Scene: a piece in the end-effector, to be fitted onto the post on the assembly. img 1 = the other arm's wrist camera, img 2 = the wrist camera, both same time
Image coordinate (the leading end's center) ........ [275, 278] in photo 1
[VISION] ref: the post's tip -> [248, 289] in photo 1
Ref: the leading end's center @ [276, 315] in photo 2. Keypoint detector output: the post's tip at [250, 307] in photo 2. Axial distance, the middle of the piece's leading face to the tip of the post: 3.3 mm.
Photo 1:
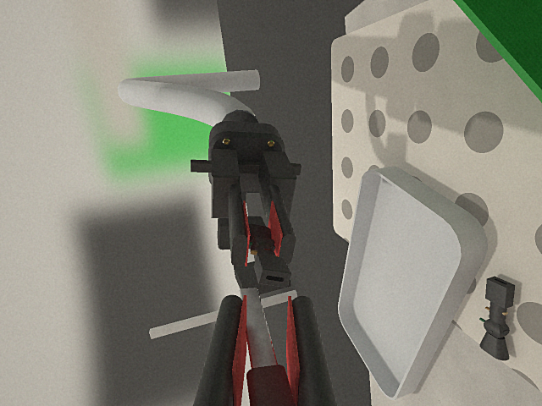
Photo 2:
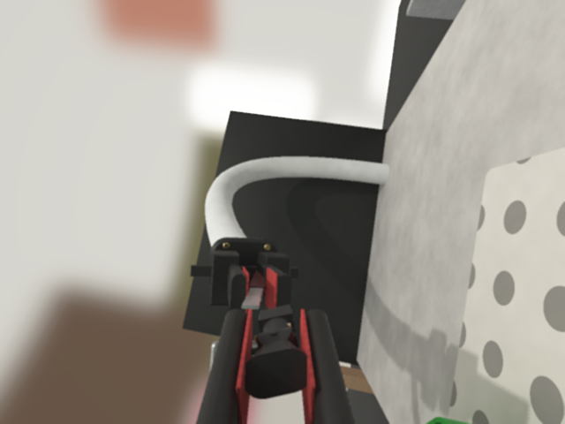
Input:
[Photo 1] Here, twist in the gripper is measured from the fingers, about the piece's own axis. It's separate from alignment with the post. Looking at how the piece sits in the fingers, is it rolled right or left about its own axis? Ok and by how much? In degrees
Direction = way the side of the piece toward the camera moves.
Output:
Right, 12°
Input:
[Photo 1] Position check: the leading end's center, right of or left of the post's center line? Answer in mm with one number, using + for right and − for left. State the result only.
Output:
12
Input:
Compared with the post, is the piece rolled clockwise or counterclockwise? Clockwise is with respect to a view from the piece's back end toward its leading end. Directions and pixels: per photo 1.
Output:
Counterclockwise
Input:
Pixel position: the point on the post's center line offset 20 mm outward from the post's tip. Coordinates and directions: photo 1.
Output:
[244, 267]
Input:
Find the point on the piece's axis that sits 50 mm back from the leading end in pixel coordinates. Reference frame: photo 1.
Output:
[258, 236]
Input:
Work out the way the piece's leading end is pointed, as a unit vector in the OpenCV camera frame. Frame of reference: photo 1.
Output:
[0.18, 0.26, -0.95]
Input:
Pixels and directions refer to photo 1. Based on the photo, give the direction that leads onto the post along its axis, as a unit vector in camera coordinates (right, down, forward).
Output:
[0.18, 0.26, -0.95]
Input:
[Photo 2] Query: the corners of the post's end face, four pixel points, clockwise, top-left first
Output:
[241, 305], [259, 305], [258, 309], [241, 308]
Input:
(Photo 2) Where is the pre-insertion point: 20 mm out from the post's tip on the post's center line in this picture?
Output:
[245, 320]
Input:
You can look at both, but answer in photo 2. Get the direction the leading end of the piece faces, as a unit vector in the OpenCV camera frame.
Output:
[-0.02, 0.07, 1.00]
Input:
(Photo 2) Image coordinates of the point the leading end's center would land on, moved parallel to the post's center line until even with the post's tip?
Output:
[276, 313]
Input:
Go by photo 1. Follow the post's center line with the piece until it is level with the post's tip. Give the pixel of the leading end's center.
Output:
[276, 282]
